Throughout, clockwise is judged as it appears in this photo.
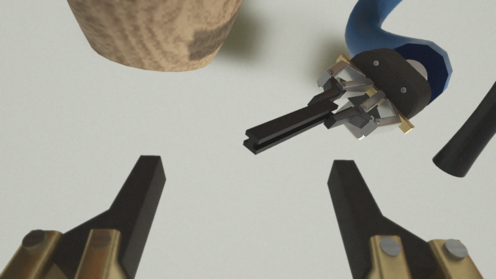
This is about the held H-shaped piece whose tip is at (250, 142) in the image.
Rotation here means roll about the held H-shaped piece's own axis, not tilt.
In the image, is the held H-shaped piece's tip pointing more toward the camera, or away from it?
toward
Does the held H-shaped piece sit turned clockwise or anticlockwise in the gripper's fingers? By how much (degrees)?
anticlockwise, 19°
